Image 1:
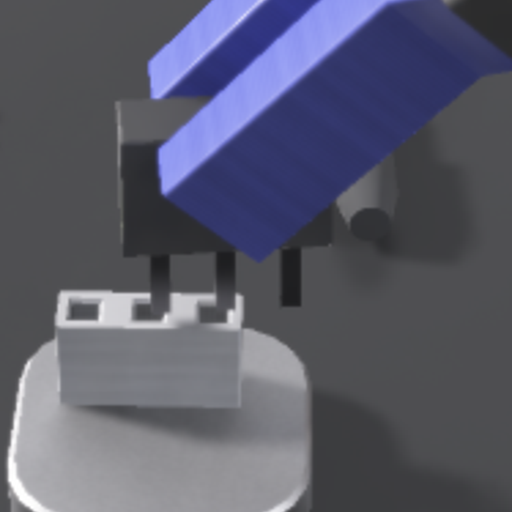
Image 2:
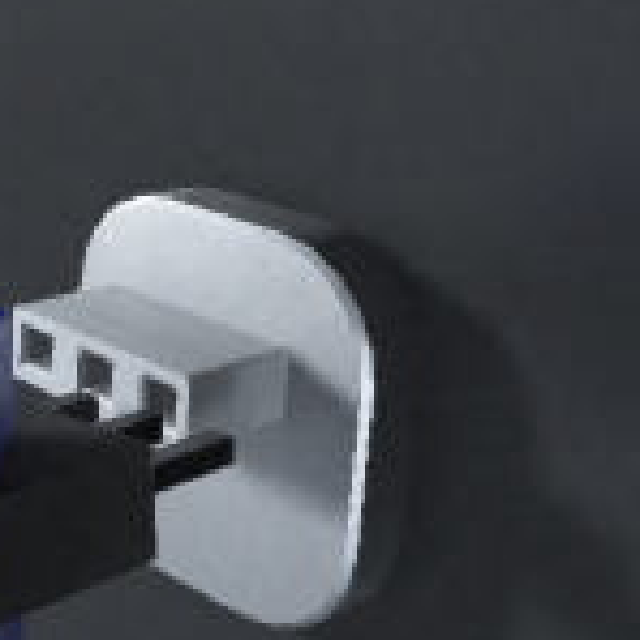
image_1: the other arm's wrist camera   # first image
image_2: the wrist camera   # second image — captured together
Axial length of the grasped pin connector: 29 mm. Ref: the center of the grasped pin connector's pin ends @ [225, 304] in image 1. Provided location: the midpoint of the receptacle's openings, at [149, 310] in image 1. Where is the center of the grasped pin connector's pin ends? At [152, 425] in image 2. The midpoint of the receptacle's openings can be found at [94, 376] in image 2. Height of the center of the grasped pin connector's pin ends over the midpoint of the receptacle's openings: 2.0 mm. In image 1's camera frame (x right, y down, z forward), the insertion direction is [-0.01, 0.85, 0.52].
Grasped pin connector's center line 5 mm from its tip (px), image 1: [225, 272]
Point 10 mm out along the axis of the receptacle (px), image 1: [148, 246]
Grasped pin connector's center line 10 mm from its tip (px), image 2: [61, 456]
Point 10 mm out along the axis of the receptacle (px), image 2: [6, 401]
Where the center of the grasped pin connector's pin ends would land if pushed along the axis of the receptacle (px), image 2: [169, 419]
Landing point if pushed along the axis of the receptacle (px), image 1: [225, 316]

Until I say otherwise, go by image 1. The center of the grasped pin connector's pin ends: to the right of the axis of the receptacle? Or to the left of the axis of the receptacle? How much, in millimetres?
9.4 mm right

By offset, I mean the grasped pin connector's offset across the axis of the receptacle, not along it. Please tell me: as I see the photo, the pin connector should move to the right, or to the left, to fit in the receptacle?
To the left

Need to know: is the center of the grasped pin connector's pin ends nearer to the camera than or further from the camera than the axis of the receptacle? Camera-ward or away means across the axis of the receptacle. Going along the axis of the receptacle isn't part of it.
Nearer

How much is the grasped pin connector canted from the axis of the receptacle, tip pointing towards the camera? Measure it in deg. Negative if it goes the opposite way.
-1

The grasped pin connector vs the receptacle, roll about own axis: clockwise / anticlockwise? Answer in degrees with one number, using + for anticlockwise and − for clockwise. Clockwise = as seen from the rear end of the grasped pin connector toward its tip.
6

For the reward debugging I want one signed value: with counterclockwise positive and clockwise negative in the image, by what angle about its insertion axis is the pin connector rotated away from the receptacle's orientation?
6°

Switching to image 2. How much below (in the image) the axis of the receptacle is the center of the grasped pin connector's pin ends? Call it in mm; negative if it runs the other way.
5.5
